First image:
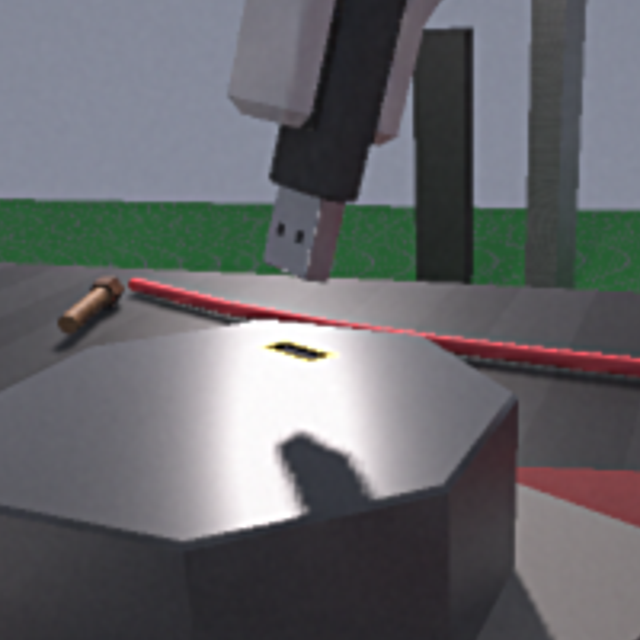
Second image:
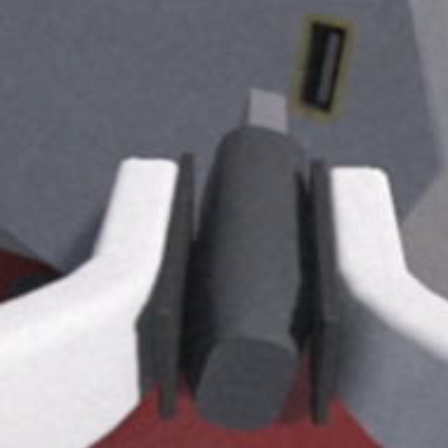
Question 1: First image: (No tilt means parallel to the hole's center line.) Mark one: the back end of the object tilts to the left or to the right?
right
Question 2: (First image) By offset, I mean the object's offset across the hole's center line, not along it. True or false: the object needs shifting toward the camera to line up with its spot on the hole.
False
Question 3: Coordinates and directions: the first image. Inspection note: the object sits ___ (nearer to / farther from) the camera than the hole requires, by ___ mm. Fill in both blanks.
Nearer to, 7 mm
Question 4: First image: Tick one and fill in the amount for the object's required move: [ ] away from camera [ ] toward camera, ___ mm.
Away from camera, 7 mm
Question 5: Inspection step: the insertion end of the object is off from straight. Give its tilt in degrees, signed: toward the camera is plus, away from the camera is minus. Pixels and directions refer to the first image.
6°
